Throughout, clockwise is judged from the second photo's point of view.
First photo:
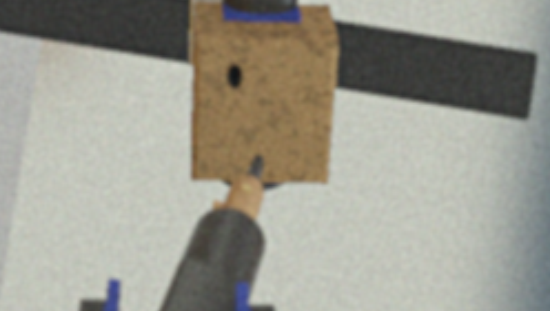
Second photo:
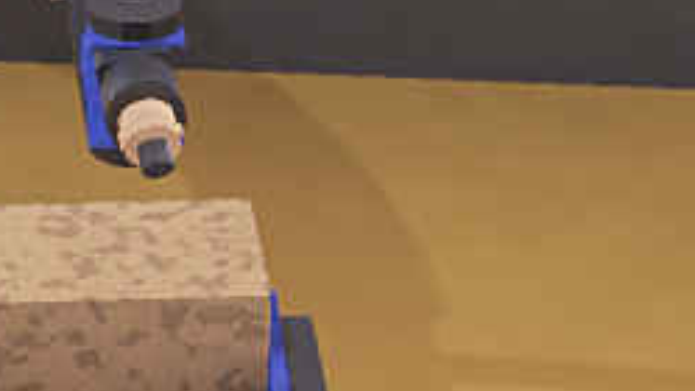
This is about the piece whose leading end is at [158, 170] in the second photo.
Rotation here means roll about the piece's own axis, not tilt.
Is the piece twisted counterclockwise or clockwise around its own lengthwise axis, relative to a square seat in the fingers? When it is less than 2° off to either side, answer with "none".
Counterclockwise
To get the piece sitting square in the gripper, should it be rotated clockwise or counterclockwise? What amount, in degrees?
11° clockwise
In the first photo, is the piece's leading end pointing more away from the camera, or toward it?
Away
